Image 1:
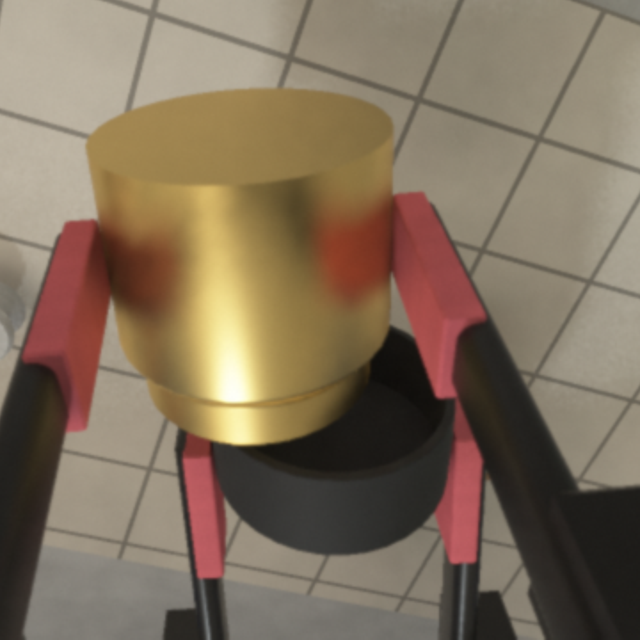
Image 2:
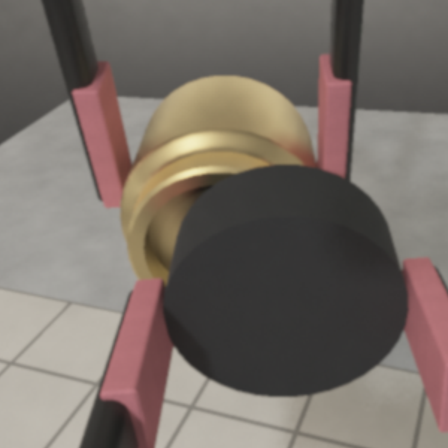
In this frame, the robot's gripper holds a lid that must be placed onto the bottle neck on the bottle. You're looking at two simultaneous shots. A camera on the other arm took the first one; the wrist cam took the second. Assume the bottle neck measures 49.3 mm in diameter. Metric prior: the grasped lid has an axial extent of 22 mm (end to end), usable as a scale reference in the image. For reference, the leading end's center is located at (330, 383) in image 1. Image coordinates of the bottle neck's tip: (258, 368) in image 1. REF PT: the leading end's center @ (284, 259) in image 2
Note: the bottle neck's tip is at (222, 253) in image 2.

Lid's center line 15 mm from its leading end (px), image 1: (330, 432)
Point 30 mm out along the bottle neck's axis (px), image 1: (266, 469)
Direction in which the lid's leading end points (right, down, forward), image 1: [-0.03, -0.89, -0.46]
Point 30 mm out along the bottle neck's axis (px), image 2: (217, 330)
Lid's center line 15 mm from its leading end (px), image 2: (286, 298)
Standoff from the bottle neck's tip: 5.3 mm
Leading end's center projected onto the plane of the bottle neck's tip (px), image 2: (283, 248)
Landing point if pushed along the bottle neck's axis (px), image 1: (330, 364)
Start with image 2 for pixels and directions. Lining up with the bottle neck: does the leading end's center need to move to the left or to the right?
Left
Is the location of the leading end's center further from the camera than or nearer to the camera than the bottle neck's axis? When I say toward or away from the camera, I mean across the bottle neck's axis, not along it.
Nearer
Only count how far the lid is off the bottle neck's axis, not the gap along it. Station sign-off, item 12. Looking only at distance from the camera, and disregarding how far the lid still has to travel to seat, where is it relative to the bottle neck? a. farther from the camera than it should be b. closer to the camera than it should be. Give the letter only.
b
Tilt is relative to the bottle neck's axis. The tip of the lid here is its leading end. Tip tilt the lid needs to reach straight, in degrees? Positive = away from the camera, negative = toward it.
+2.7°
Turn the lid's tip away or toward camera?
away
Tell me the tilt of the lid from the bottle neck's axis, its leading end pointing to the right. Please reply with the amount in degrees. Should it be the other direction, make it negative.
1.3
